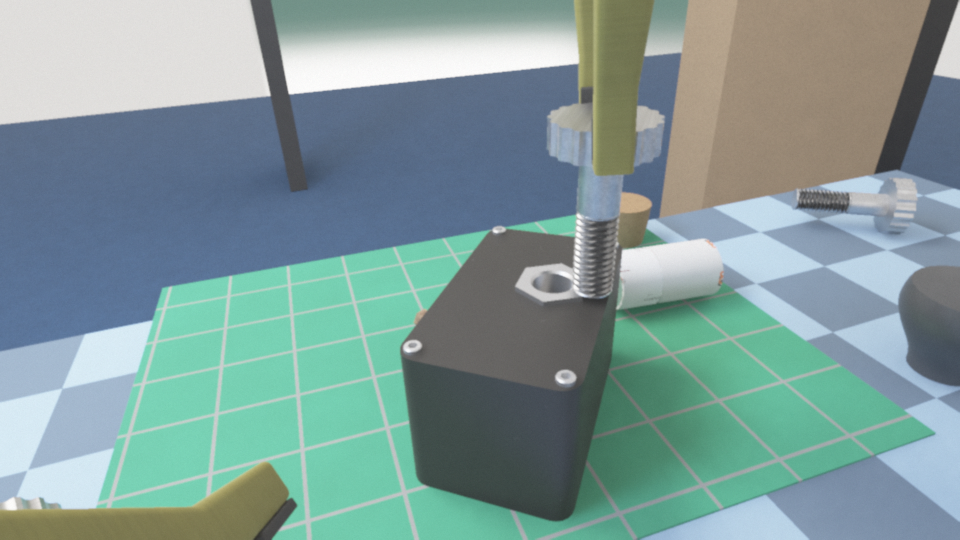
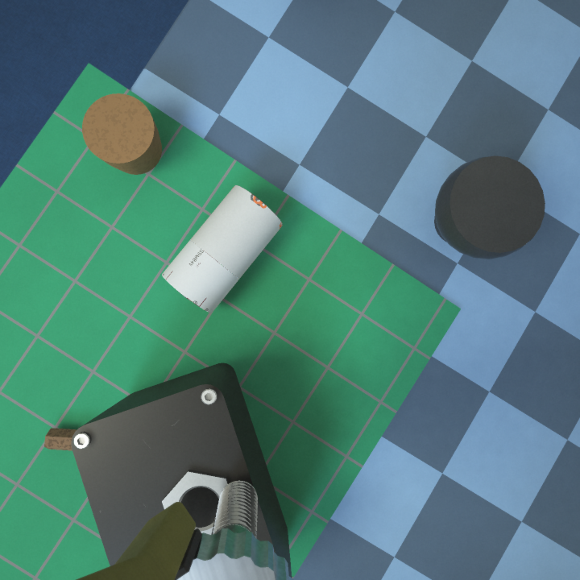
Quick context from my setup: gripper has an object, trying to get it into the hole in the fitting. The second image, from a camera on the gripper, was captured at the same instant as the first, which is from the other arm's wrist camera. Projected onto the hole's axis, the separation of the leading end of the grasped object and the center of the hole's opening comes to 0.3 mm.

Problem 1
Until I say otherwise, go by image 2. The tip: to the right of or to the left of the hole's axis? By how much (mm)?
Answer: right, 14.5 mm
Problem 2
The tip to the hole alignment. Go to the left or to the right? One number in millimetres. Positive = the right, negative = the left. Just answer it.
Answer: -14.5
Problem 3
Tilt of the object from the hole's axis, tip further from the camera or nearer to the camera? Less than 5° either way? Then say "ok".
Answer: ok
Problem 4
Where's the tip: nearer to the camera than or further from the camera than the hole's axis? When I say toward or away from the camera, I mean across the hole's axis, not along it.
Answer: nearer
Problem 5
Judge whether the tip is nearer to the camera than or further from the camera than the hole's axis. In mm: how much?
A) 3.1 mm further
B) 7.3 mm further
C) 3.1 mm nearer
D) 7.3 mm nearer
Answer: D
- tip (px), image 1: (592, 288)
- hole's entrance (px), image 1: (552, 281)
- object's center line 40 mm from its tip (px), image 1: (599, 194)
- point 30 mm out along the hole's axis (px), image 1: (555, 213)
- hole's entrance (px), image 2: (200, 508)
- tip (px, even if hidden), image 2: (238, 498)
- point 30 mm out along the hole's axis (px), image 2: (185, 552)
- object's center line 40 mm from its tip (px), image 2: (231, 560)
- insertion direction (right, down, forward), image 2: [-0.05, 0.03, 1.00]
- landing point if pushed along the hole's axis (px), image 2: (238, 498)
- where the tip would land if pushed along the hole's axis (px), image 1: (591, 289)
